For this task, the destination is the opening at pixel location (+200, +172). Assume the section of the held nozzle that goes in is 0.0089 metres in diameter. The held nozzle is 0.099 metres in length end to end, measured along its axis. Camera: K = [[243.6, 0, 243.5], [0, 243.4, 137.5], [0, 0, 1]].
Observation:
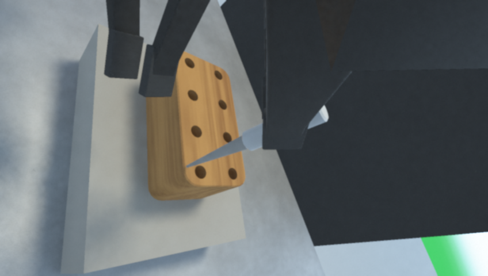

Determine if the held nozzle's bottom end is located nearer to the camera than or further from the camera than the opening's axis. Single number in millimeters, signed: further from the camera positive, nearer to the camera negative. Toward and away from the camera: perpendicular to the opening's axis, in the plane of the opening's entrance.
-10.0
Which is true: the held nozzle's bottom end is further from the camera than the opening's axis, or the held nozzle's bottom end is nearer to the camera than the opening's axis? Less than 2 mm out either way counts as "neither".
nearer
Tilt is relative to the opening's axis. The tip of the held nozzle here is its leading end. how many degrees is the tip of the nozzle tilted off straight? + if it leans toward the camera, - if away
+7°
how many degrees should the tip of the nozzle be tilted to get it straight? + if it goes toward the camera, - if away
-7°
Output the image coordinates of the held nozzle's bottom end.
(187, 166)
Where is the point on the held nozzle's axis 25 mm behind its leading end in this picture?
(213, 155)
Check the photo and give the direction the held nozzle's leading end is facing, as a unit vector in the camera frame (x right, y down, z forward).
[-0.79, 0.34, 0.52]
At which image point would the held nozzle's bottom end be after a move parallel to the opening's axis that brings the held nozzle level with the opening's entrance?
(185, 167)
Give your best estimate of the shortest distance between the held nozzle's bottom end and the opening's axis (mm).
12.5
